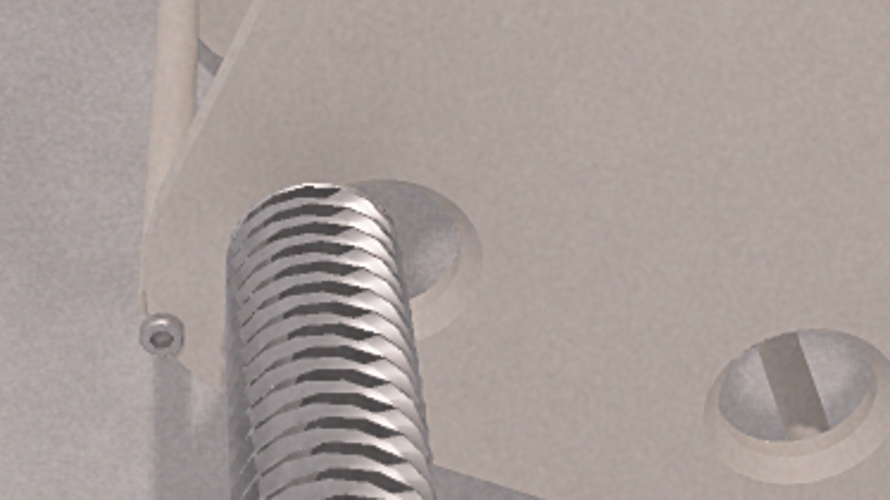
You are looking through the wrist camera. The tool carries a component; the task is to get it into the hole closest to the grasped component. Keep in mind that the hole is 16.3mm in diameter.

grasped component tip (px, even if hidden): (313, 251)
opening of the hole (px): (378, 266)
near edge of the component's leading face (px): (307, 183)
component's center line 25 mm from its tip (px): (328, 432)
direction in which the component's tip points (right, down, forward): [-0.08, -0.38, 0.92]
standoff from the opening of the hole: 8.5 mm
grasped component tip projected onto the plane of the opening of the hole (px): (310, 195)

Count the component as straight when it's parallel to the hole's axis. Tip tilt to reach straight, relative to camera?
4° toward the camera.

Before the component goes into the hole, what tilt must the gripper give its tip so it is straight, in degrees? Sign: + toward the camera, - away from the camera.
+4°

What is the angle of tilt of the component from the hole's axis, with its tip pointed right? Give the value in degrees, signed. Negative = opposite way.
-1

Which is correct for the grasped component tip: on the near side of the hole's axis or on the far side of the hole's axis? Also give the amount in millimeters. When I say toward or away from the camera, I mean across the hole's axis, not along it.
near side, 8.8 mm

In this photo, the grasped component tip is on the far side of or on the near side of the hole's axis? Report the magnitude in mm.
near side, 8.8 mm
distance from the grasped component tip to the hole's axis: 10.6 mm
